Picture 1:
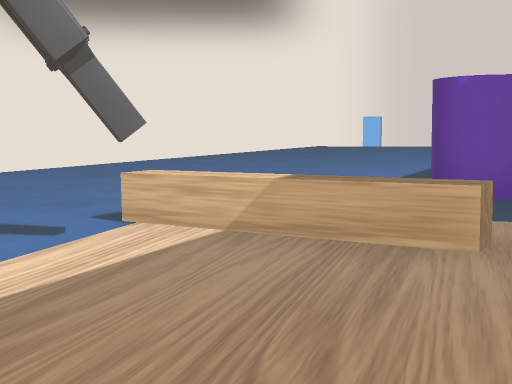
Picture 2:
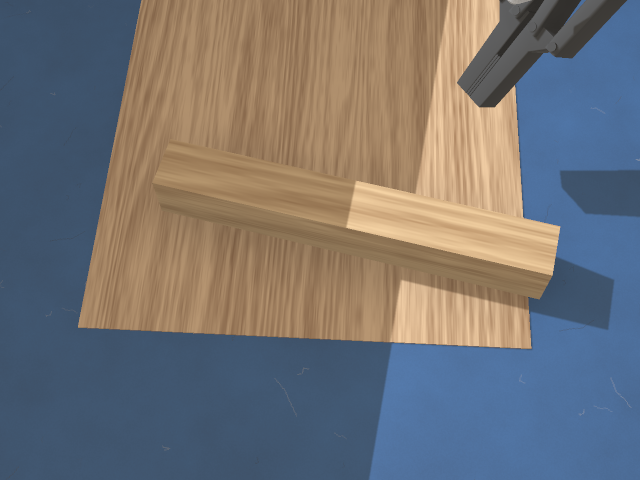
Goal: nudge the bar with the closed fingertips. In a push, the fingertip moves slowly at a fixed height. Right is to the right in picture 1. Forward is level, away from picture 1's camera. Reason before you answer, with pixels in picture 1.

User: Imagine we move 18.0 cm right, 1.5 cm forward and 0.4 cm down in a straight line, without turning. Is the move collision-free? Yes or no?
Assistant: Path of the gripper's tip: (132, 132) to (476, 136)
Height above the table: 5.7 cm to 5.2 cm
Nothing is in the way.
Answer: Yes
